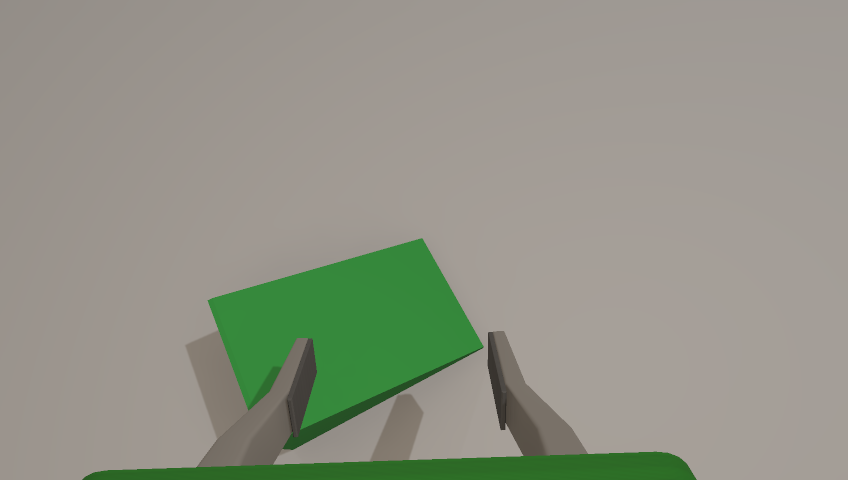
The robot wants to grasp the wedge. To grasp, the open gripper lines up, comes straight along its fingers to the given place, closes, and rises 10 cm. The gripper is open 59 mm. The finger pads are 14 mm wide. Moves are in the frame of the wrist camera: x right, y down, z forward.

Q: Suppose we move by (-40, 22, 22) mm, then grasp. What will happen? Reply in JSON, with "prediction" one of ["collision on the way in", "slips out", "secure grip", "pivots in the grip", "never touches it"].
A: {"prediction": "slips out"}

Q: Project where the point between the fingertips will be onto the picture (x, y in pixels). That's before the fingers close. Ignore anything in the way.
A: (299, 396)

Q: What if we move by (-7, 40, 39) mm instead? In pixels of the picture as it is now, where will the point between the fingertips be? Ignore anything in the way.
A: (389, 429)
